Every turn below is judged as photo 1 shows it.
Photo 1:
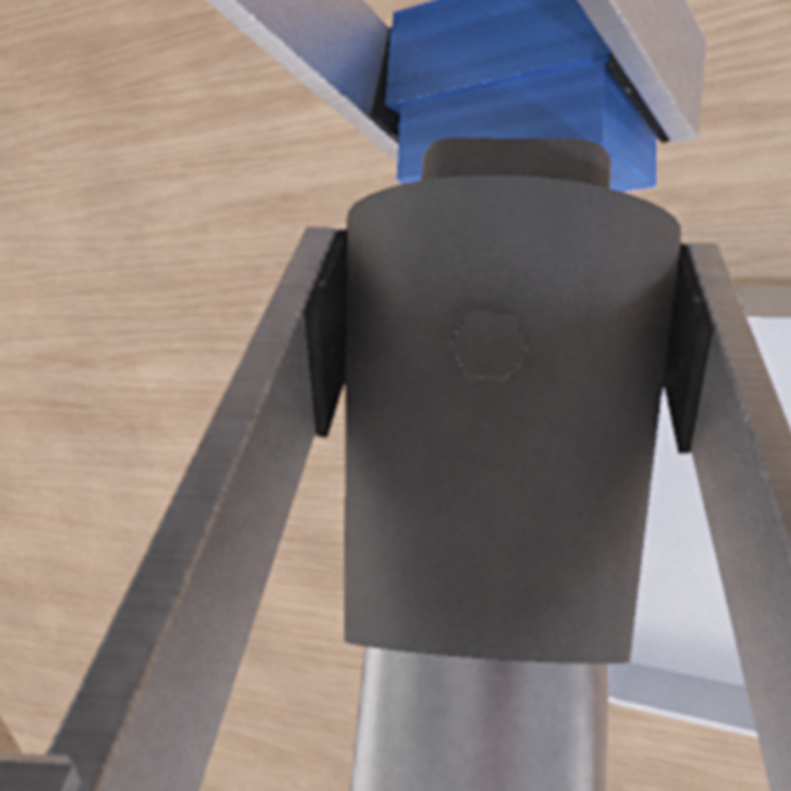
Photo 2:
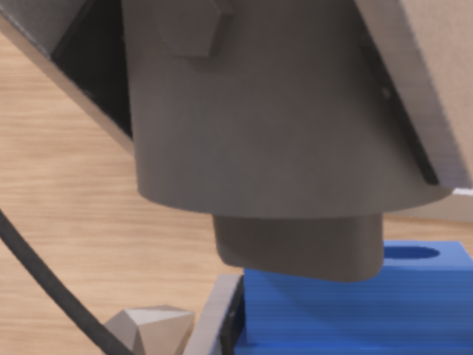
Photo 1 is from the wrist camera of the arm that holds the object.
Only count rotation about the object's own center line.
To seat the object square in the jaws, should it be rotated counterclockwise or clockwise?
Clockwise
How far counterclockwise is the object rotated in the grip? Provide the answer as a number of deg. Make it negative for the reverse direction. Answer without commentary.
5
